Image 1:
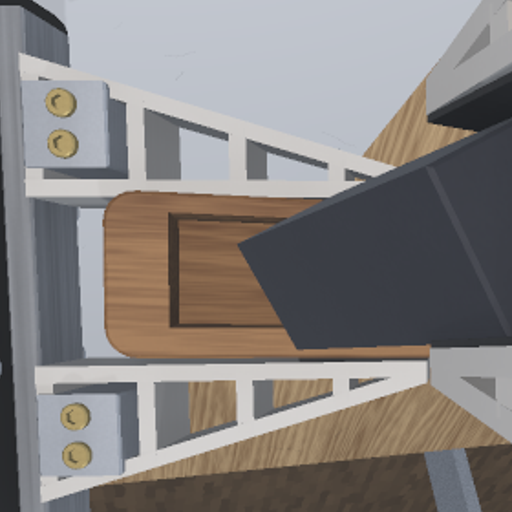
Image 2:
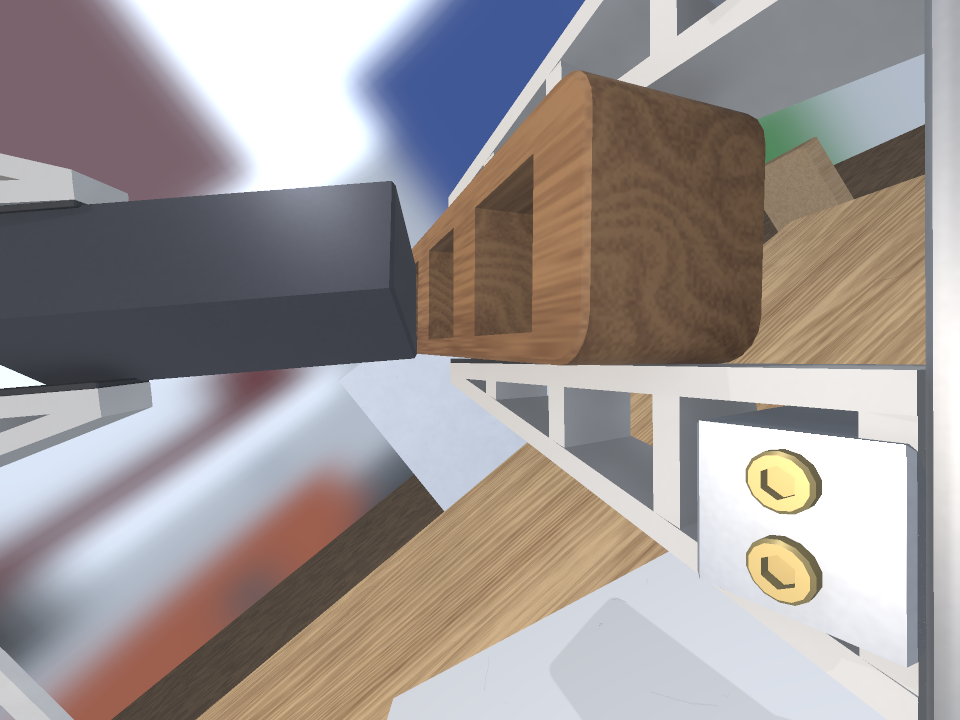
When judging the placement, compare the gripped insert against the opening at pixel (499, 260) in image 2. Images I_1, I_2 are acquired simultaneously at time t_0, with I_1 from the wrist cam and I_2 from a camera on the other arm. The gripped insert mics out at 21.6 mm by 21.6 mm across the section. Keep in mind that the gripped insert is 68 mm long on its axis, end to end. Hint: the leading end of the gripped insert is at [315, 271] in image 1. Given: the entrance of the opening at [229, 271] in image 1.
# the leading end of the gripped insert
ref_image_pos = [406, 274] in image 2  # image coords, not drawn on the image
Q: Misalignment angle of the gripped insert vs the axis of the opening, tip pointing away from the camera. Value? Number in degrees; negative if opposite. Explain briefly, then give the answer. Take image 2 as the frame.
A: If it were straight, the gripped insert would be seen about 80° from end-on
It's seen about 98° from end-on
Its tail end leans 98 - 80 = 18° further from the camera, so its tip points nearer to the camera
So: -18
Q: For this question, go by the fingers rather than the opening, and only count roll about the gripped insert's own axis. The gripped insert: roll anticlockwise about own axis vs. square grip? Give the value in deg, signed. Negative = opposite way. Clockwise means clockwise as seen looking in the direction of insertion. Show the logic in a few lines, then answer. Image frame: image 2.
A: Across its tip, its midline runs from [406, 324] to [407, 230]
Square in the fingers, that would run from [412, 333] to [401, 215]
So it's rolled about 30° anticlockwise
So: 30
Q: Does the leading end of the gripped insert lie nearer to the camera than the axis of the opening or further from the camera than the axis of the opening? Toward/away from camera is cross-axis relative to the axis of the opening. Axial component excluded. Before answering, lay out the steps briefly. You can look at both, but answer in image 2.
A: Tip at [406, 274], opening at [499, 260]
Gap along the axis ≈ 10.8 mm
Pushed straight in, it lands at [466, 278]
Its miss has a component of 31.3 px further from the camera
Scale that way ≈ 2.02 px/mm
Offset = 31.3 / 2.02 = 15.5 mm
So: Further
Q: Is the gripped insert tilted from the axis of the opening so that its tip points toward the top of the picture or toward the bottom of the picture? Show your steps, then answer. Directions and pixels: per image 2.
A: Tip at [406, 274]
50 mm back along its center line: [118, 297]
If it were straight, that would be at [36, 251]
The difference has a component of 48.6 px toward the bottom of the picture
At about 6.65 px/mm, that's 48.6 / 6.65 = 7.3 mm
Its tail end leans asin(7.3 / 50) = 8° that way, so its tip points toward the top of the picture
So: Up
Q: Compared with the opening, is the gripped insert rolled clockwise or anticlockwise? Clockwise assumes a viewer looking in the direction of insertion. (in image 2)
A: Anticlockwise
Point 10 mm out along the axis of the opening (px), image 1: [226, 271]
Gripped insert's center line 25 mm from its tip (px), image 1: [374, 256]
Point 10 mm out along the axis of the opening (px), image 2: [432, 254]
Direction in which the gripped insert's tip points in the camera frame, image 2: [1.00, -0.08, 0.01]
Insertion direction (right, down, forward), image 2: [0.94, 0.00, 0.34]
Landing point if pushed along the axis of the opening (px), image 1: [312, 272]
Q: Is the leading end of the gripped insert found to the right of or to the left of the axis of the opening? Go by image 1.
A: Right
